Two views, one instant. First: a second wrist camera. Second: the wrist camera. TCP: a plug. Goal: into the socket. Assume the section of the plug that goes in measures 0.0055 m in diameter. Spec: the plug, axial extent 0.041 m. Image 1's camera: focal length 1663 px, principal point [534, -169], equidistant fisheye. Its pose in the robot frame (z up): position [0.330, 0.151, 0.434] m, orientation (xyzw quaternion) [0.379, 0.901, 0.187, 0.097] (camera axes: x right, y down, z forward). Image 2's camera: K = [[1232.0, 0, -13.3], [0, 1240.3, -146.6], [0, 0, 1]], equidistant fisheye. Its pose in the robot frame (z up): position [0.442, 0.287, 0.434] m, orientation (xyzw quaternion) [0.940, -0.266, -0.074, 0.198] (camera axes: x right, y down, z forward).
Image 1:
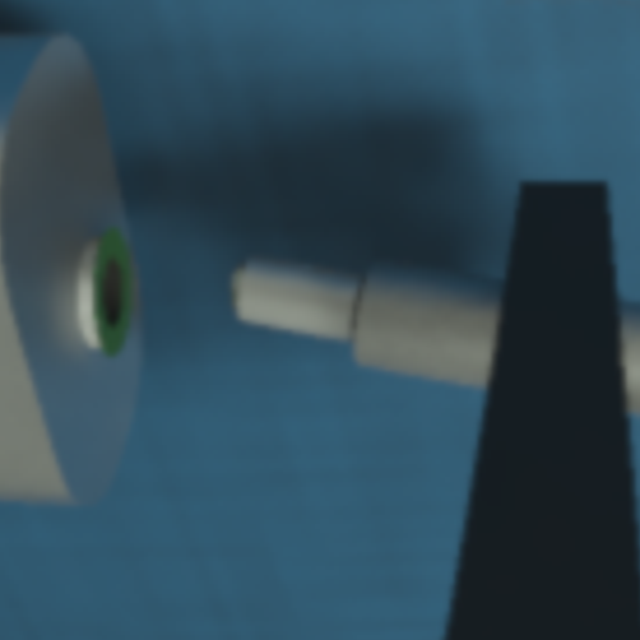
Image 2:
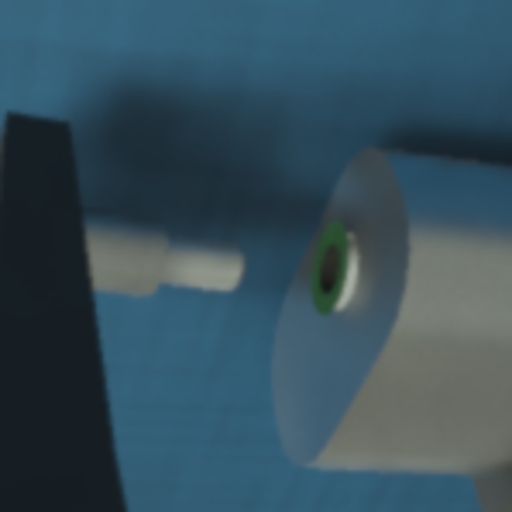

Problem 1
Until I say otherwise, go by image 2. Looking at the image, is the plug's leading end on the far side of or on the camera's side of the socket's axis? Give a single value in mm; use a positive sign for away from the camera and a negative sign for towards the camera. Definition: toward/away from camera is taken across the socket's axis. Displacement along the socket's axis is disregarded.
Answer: 0.7

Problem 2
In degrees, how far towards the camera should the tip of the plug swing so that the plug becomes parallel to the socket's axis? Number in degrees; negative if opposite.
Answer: 10.5

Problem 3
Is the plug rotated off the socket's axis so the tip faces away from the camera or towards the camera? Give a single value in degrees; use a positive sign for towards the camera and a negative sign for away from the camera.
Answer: -10.5

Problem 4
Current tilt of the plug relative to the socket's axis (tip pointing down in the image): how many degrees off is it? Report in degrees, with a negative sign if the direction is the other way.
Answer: -0.7

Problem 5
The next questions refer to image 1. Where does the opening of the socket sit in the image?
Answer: [112, 292]

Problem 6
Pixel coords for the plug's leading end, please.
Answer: [238, 285]

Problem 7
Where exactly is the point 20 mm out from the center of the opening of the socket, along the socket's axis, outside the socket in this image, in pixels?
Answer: [348, 297]

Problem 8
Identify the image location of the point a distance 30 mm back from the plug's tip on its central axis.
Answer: [604, 352]

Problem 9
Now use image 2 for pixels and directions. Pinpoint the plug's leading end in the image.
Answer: [236, 267]

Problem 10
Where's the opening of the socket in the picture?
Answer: [329, 268]

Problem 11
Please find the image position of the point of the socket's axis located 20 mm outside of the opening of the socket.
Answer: [165, 247]

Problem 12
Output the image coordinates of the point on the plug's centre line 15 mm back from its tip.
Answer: [116, 252]

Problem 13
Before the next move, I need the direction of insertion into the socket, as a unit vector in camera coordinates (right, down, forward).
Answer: [0.98, 0.20, 0.05]

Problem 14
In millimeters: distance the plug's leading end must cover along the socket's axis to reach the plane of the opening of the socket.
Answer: 11.1 mm

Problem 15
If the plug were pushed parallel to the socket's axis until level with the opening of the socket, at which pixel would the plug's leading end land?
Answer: [326, 278]

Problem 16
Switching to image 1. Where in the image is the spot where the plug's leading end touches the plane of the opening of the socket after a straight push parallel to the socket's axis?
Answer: [108, 281]
